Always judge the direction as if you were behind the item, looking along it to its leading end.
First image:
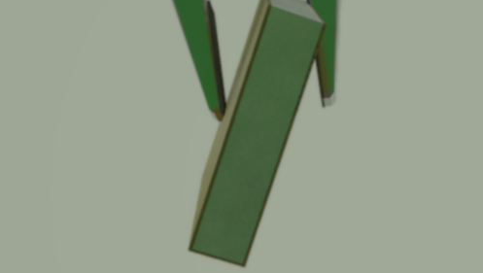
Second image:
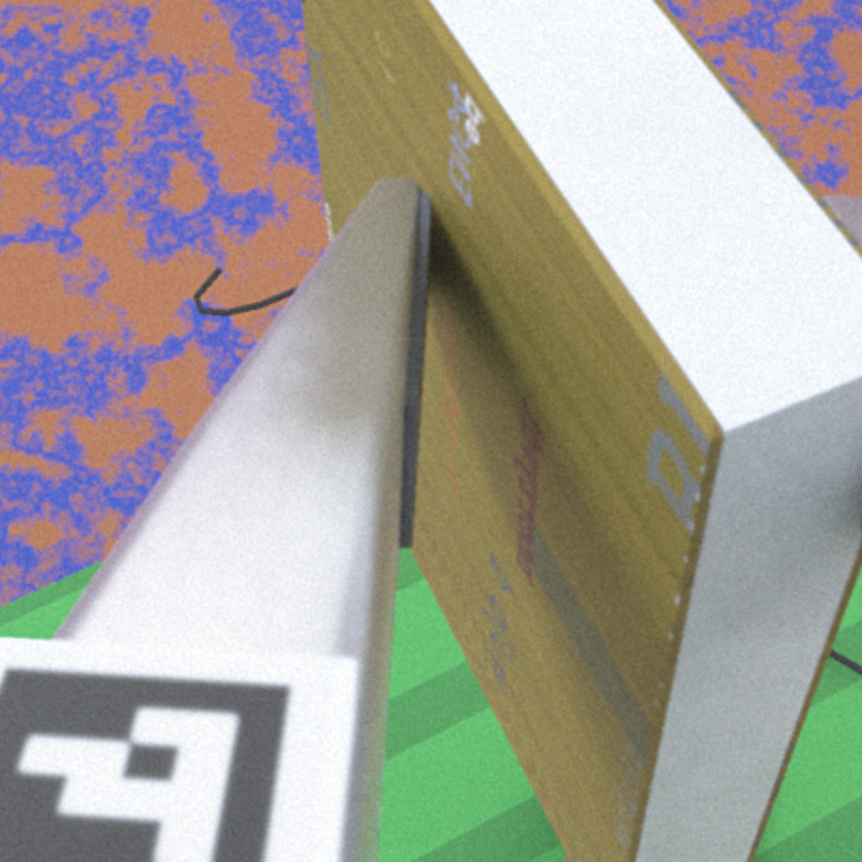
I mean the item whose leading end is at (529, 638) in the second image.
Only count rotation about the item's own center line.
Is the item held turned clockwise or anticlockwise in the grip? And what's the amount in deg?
anticlockwise, 27°

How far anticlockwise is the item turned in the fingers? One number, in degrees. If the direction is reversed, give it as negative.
27
